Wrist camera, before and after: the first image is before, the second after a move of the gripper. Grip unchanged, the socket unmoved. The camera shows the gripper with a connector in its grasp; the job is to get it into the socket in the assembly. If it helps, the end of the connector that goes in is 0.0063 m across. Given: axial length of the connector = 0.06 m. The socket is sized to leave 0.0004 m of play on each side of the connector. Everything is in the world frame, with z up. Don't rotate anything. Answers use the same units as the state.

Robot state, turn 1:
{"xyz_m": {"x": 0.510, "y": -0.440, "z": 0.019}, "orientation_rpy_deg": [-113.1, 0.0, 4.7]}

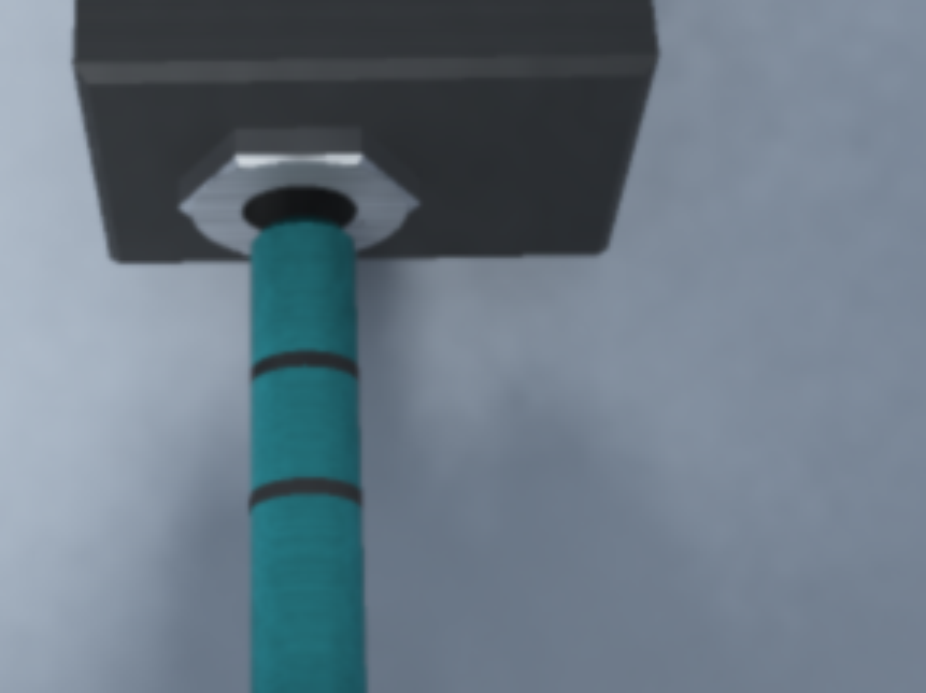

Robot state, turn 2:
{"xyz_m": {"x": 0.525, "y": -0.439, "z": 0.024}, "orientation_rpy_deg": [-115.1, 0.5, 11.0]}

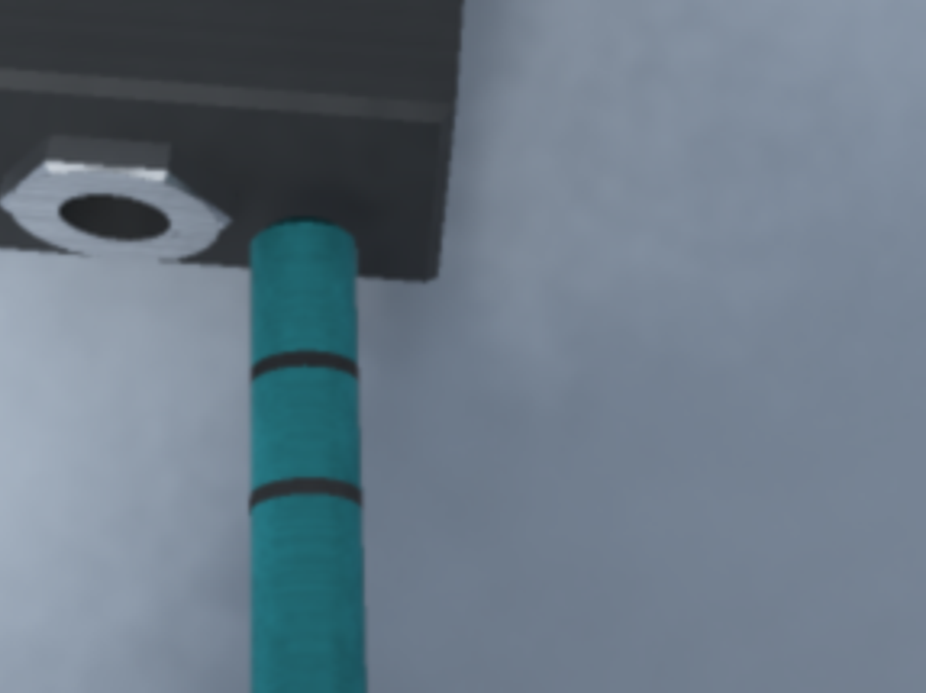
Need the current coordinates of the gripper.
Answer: {"x": 0.525, "y": -0.439, "z": 0.024}

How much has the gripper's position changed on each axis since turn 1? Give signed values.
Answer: {"x": 0.015, "y": 0.001, "z": 0.005}

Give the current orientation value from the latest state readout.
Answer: [-115.1, 0.5, 11.0]
